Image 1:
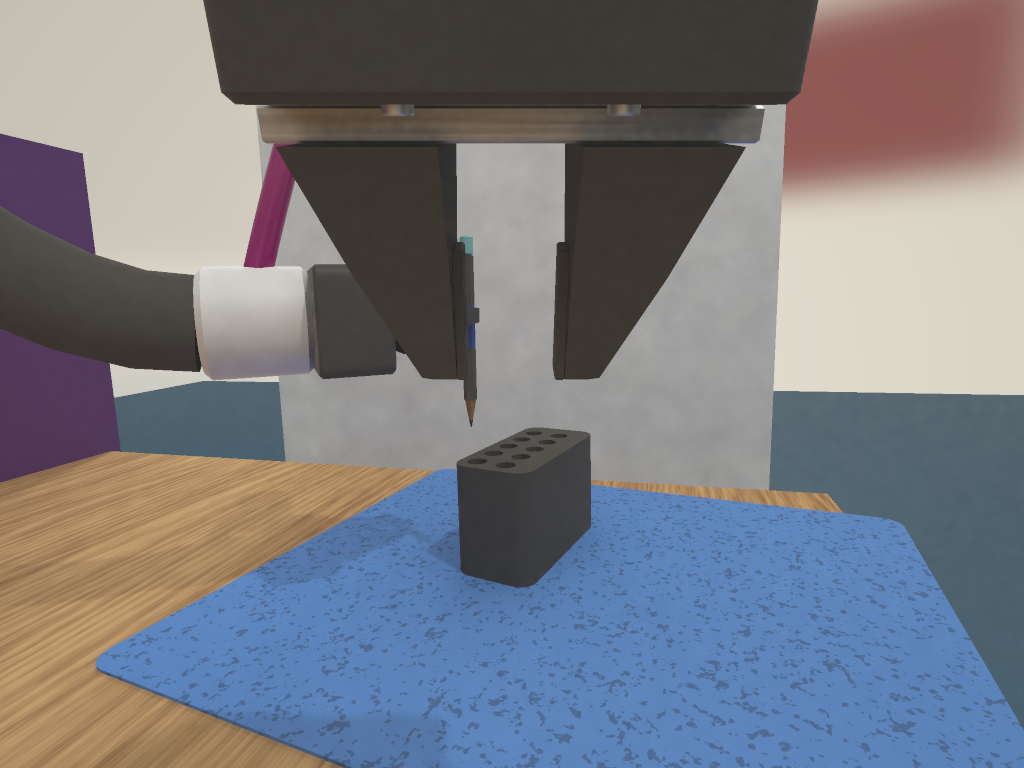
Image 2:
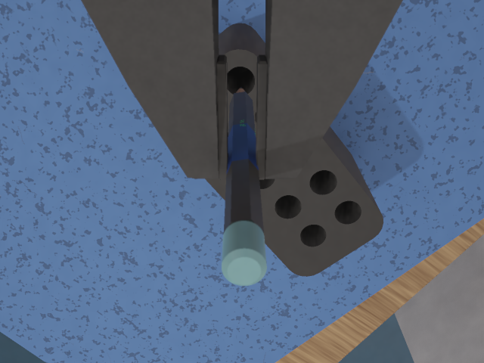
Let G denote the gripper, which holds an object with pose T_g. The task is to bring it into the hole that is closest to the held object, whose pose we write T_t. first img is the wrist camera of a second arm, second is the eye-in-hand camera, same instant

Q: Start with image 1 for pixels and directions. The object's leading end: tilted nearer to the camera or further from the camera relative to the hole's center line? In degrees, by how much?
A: nearer, 1 deg
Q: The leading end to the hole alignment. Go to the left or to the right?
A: right
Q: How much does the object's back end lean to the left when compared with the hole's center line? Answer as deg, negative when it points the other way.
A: 0
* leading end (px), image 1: [471, 426]
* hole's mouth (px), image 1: [477, 461]
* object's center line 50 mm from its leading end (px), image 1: [468, 341]
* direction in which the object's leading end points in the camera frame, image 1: [0.02, 0.99, 0.14]
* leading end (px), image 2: [240, 88]
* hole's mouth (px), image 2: [240, 81]
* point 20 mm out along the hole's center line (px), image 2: [239, 95]
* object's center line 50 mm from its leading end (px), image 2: [241, 139]
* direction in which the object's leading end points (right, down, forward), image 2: [-0.01, -0.44, 0.90]
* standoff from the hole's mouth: 21.2 mm
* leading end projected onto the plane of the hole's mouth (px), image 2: [241, 73]
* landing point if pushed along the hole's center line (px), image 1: [472, 461]
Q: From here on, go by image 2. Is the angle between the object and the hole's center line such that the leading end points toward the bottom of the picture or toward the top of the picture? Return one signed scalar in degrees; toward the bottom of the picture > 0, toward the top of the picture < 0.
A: -1
